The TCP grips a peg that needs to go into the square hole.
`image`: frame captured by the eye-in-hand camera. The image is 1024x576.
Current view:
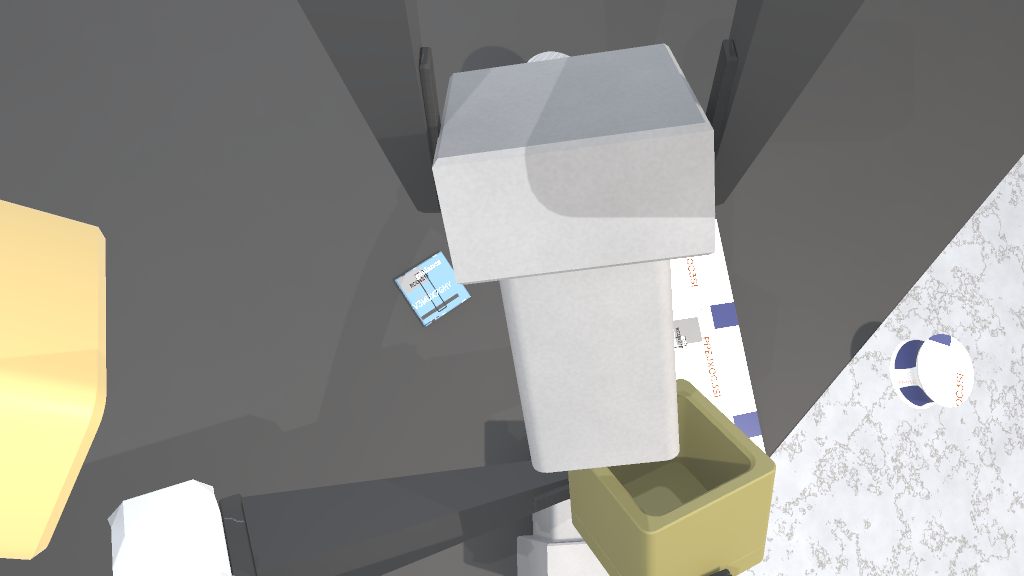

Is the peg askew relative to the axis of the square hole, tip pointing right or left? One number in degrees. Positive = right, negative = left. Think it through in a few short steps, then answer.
Tip at (600, 420)
50 mm back along its center line: (577, 219)
If it were straight, that would be at (592, 227)
The difference has a component of 15.7 px left
At about 5.42 px/mm, that's 15.7 / 5.42 = 2.9 mm
Its back end leans asin(2.9 / 50) = 3° that way, so its tip points right
Answer: 3
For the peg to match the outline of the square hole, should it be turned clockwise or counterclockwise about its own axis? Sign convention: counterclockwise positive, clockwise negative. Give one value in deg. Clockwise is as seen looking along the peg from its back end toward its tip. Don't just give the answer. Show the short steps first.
Across its tip, its midline runs from (537, 427) to (664, 413)
Matched to the square hole, that would run from (544, 446) to (653, 395)
So it's rolled about 27° clockwise
Answer: 27
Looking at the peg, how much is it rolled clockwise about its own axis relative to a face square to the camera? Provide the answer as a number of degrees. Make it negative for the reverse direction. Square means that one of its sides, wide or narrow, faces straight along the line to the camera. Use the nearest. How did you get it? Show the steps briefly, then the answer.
Across its tip, its midline runs from (537, 427) to (664, 413)
Square to the camera, that would run from (537, 427) to (664, 414)
So it's rolled about 1° counterclockwise
Answer: -1
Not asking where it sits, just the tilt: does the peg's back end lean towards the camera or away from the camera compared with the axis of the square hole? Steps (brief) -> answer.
If it were straight, the peg would be seen about 44° from end-on
It's seen about 48° from end-on
Its back end leans 48 - 44 = 4° away from the camera, so its tip points towards the camera
Answer: Away
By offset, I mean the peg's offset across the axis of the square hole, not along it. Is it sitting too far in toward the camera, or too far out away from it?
Too far in toward the camera
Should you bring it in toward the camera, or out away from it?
Out away from it
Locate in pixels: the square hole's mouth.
(666, 448)
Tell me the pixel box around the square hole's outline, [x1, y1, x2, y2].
[581, 388, 757, 517]
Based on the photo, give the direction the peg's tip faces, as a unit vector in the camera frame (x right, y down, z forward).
[0.14, 0.83, 0.53]
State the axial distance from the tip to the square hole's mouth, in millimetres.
25.0 mm
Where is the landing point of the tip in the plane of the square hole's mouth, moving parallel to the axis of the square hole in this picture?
(603, 495)
